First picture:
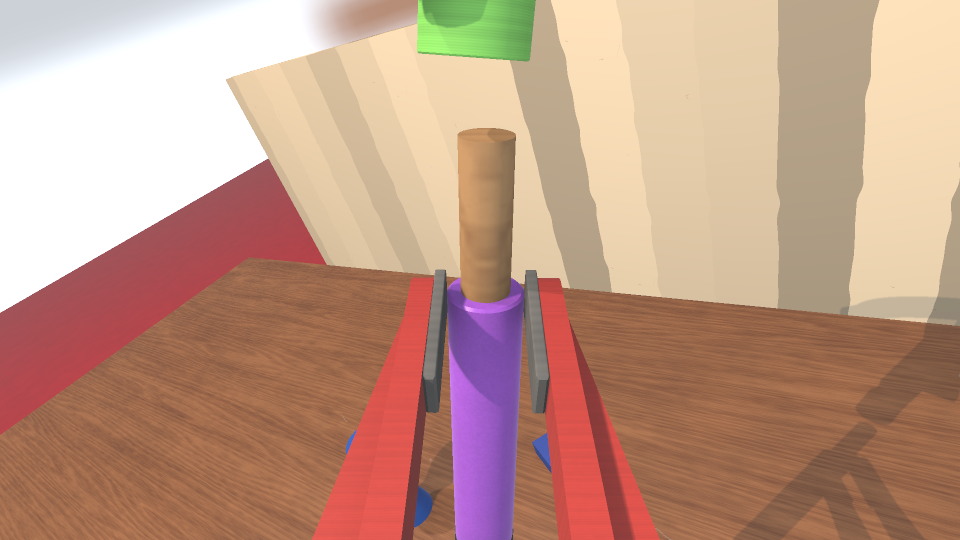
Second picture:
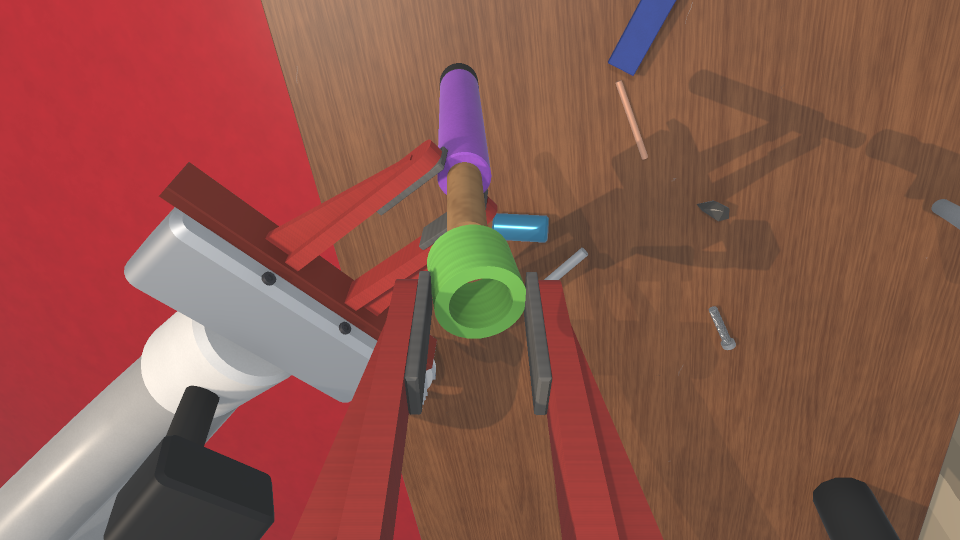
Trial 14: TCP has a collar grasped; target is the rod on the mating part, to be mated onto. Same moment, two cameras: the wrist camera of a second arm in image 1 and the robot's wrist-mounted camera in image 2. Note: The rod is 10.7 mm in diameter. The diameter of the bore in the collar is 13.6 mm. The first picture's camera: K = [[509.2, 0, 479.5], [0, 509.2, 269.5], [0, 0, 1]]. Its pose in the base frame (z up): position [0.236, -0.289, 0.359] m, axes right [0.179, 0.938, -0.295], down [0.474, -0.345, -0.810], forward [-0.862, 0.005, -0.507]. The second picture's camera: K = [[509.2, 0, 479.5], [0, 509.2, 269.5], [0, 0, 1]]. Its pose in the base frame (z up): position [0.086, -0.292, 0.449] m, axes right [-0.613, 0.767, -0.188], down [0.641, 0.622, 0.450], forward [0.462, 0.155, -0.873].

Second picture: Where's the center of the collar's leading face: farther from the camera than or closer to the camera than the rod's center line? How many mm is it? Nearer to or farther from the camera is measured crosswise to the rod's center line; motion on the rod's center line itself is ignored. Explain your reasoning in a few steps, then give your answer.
The second picture: leading end at (469, 260), rod at (467, 239)
The first picture: leading end at (473, 57), rod at (486, 134)
Let g be the gap along the axis, d the offset away from the second picture's camera, and s the offset to the right in the second picture
s ≈ 0.0 mm
In the second picture it looks 4.9 mm out along the axis: 0.57 g + 0.82 d = 4.9
In the first picture it looks 13.0 mm out along the axis: 0.97 g - 0.15 d + 0.19 s = 13.0
Solving: g = 12.9 mm, d = -3.0 mm
Answer: Closer, 3.0 mm

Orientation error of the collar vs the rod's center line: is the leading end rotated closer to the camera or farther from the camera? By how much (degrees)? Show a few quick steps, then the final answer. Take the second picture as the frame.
If it were straight, the collar would be seen about 37° from end-on
It's seen about 37° from end-on
Its tail end leans 37 - 37 = 0°
Answer: 0°

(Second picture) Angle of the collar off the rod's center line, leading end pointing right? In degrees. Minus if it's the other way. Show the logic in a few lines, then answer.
Leading end at (469, 260)
10 mm back along its center line: (476, 286)
If it were straight, that would be at (470, 287)
The difference has a component of 5.7 px right
At about 4.59 px/mm, that's 5.7 / 4.59 = 1.2 mm
Its tail end leans asin(1.2 / 10) = 7° that way, so its leading end points left
Answer: -7
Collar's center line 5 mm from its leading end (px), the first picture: (475, 25)
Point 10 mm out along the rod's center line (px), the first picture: (487, 77)
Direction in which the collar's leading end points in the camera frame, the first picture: [-0.07, 0.92, 0.38]
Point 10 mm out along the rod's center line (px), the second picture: (469, 262)
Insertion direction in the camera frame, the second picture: [-0.05, -0.62, 0.79]
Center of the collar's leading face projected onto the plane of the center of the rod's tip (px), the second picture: (467, 229)
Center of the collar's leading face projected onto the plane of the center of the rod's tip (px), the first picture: (474, 132)

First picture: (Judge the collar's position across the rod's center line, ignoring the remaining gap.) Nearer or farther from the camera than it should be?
farther

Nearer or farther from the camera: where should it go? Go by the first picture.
nearer

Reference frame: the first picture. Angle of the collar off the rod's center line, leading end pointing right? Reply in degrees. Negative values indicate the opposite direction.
-4

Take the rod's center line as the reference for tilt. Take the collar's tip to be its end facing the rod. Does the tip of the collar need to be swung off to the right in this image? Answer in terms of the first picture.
Yes.

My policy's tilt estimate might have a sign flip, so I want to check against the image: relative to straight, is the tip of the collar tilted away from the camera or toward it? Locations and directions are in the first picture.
The tip is tilted toward the camera.

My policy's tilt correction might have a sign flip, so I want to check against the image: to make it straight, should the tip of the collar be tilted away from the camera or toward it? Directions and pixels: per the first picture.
The tip should be tilted away from the camera.
